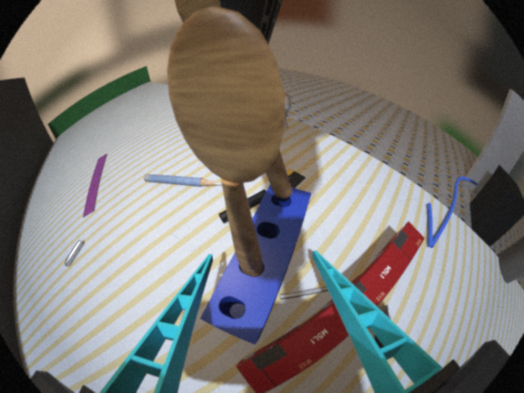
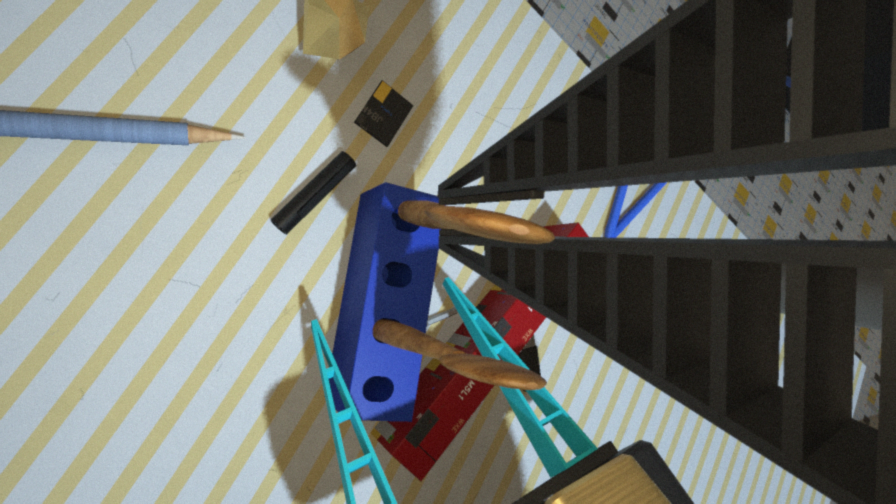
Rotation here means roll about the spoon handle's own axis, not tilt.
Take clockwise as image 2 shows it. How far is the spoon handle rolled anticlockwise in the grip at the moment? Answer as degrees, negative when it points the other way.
-12
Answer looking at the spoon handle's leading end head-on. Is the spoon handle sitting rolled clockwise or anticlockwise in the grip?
anticlockwise
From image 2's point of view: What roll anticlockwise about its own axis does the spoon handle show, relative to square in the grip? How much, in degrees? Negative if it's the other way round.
-12
